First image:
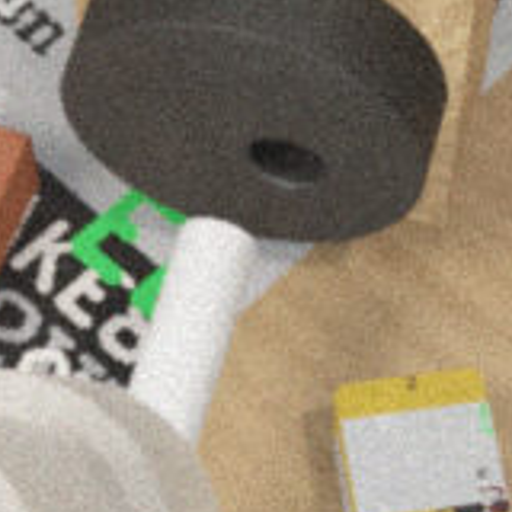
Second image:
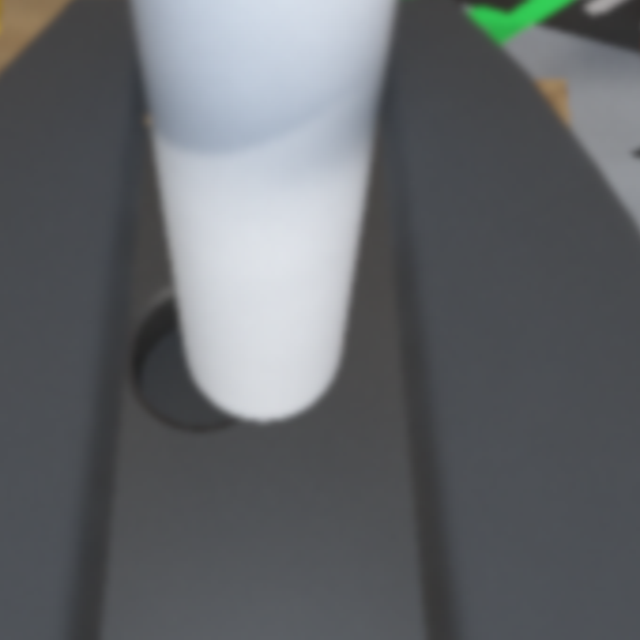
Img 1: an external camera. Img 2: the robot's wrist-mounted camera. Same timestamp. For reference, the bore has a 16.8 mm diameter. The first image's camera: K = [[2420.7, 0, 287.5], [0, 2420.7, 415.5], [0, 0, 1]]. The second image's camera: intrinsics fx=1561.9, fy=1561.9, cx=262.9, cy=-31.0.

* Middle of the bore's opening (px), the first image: [285, 164]
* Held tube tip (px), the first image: [219, 240]
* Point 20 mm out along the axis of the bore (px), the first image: [260, 244]
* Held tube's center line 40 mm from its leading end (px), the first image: [164, 410]
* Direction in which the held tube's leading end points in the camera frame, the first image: [0.26, -0.87, 0.42]
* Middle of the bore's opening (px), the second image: [200, 354]
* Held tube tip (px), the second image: [263, 340]
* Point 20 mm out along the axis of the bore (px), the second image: [193, 304]
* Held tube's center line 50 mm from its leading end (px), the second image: [263, 159]
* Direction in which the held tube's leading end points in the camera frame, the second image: [0.00, 0.49, 0.87]
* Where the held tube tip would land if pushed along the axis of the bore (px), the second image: [264, 397]
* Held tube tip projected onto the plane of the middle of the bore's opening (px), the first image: [250, 142]
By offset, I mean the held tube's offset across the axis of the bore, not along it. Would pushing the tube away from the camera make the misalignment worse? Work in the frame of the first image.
No
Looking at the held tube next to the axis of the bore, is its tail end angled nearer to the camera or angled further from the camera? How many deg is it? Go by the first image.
0 degrees
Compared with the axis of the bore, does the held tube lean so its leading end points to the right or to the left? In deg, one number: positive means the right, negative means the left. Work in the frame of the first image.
0
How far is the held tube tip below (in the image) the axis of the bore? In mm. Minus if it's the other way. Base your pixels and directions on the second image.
5.3
